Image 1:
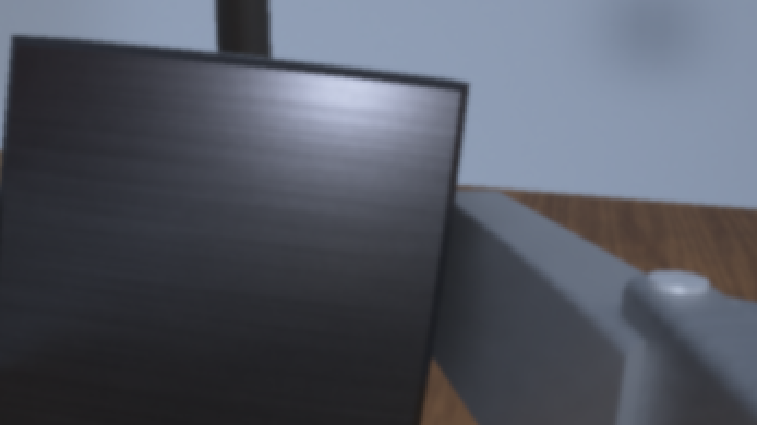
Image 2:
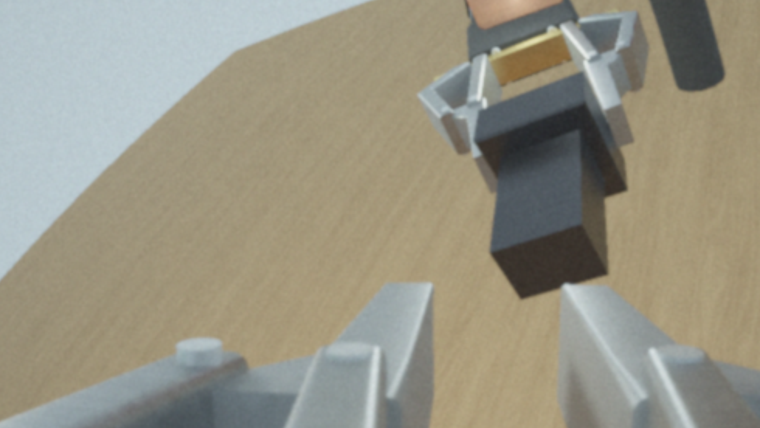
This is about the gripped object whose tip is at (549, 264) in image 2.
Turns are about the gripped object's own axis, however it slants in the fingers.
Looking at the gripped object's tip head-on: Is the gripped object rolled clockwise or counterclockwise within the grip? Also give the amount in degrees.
5.0° counterclockwise

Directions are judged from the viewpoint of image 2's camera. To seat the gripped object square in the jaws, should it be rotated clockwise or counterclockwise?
clockwise

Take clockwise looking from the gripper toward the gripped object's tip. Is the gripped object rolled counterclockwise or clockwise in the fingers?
clockwise
